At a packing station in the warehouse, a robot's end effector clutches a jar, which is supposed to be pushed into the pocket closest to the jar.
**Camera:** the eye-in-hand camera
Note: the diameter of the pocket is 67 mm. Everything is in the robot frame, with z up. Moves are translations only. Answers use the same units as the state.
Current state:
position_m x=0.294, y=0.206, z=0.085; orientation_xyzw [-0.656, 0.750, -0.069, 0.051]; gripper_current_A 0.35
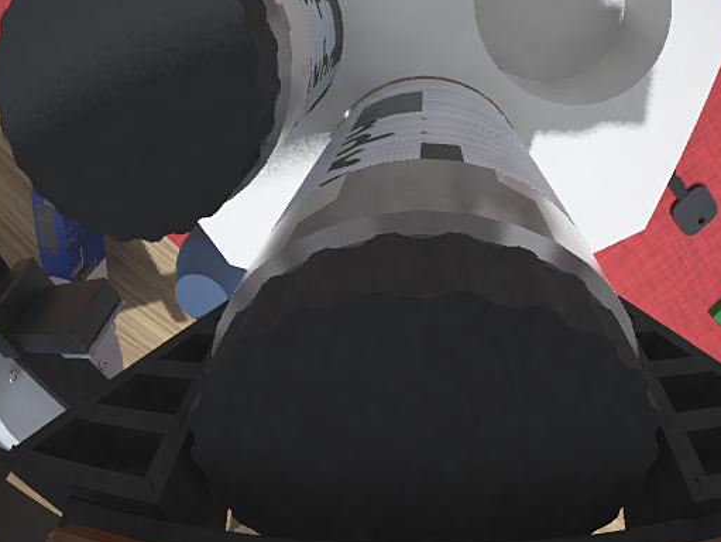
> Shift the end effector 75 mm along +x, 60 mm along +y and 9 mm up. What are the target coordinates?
x=0.369, y=0.266, z=0.094
